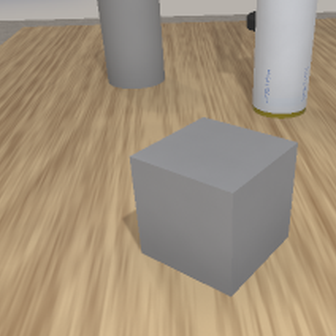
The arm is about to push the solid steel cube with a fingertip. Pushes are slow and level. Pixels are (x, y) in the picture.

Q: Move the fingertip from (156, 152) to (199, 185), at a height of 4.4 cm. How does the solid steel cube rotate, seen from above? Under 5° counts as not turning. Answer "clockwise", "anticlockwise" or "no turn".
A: anticlockwise
